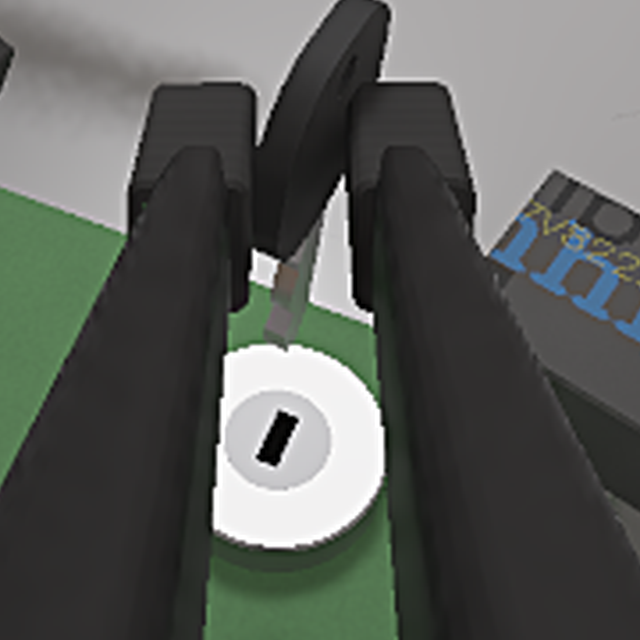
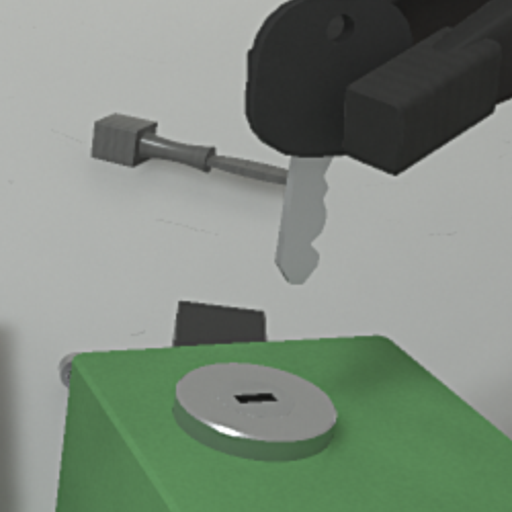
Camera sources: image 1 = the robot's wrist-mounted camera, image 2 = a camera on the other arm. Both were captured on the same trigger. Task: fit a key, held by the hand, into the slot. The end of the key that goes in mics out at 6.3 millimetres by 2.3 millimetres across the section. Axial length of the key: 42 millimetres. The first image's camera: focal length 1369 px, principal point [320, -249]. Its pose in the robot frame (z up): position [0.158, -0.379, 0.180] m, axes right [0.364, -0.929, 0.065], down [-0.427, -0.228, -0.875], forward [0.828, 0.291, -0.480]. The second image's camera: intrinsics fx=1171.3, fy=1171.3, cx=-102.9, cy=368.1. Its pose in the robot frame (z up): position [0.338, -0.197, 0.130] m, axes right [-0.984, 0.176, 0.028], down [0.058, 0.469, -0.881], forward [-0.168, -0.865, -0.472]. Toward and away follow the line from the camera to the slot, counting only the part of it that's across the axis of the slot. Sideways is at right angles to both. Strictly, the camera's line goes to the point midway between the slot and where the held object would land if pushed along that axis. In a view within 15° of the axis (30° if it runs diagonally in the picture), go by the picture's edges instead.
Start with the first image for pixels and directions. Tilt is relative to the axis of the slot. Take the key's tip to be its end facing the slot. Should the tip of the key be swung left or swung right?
It should be swung right.

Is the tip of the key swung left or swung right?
It's swung left.

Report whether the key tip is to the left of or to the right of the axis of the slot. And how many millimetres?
0.4 mm left

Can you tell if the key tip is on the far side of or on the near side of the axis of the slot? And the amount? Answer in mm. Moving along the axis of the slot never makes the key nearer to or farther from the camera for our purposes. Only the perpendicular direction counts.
3.0 mm to the near side

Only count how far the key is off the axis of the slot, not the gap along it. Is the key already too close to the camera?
Yes

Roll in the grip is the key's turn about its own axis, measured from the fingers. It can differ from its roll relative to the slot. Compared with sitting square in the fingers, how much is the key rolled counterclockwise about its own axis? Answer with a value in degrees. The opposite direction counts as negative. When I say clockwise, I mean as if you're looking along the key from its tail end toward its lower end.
-25.6
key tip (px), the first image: [281, 341]
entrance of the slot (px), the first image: [277, 438]
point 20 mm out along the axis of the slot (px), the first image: [287, 317]
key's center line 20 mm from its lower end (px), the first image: [305, 207]
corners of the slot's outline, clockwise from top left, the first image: [278, 409], [299, 418], [276, 468], [254, 459]
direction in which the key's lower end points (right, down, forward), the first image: [-0.13, 0.86, 0.50]
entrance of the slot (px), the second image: [255, 398]
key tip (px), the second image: [294, 282]
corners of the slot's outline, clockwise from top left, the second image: [232, 395], [271, 393], [278, 401], [239, 403]
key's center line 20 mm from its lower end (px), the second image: [314, 153]
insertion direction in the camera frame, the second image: [-0.03, 0.88, 0.47]
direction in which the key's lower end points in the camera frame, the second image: [-0.01, 0.91, 0.41]
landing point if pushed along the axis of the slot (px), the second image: [270, 395]
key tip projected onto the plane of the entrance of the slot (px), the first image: [272, 462]

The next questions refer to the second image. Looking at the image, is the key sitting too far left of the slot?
No

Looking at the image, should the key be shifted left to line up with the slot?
Yes
